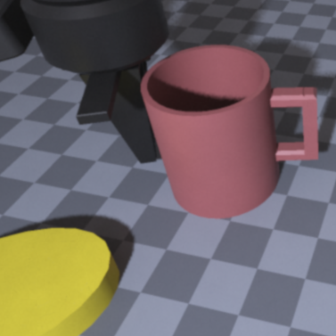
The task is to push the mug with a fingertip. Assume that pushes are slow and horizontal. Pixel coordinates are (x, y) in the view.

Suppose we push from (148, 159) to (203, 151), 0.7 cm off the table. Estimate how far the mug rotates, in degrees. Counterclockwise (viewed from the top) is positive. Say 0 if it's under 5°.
-9
